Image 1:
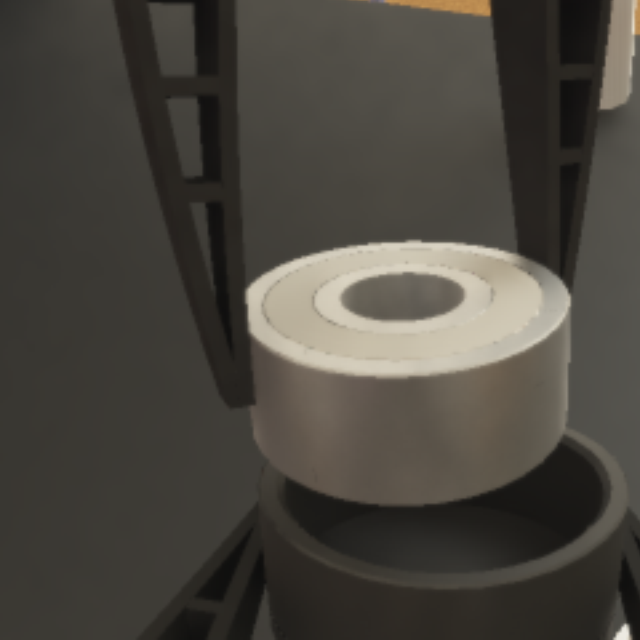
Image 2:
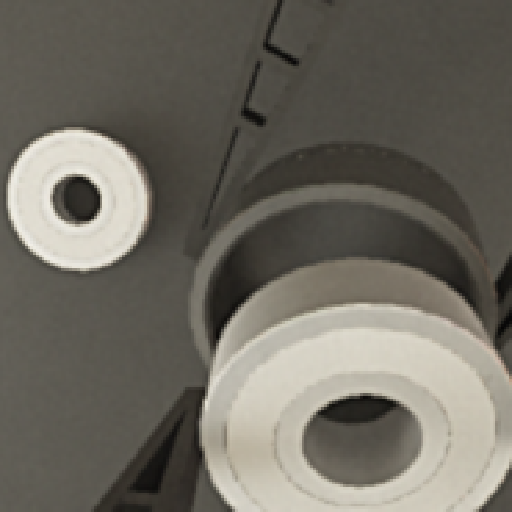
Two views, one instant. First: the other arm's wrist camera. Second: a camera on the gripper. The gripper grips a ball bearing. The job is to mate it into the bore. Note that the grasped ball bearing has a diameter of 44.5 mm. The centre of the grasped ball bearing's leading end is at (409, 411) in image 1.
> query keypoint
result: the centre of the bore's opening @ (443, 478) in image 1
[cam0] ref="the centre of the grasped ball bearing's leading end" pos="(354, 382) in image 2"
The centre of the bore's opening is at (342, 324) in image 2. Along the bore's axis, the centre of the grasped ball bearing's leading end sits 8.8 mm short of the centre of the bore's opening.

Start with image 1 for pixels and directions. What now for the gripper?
Tilt the ball bearing's tail end 3° right and 7° farther from the camera, pivoting on its leading end. Shift the ball bearing 4.9 mm right and 4.5 mm closer to the camera. Then slide it straight in.
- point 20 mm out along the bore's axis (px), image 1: (445, 352)
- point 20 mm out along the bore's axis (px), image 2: (335, 387)
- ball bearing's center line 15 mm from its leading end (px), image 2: (360, 429)
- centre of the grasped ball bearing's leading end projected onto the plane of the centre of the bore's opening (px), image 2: (355, 355)
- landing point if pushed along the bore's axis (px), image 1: (409, 462)
